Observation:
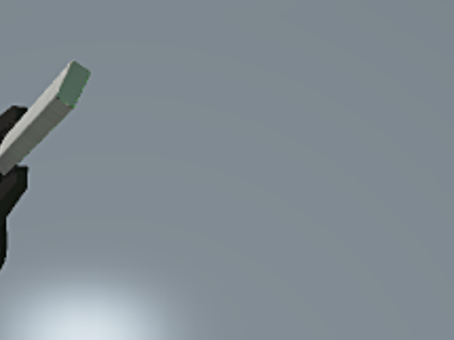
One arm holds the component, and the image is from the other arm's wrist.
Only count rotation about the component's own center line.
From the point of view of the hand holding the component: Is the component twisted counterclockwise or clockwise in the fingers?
Counterclockwise

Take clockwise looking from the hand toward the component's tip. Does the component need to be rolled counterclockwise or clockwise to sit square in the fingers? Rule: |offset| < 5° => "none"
Clockwise

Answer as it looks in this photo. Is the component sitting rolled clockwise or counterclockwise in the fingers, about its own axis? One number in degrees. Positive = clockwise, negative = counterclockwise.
+26

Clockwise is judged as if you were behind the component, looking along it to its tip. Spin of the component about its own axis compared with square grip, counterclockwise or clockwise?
Counterclockwise
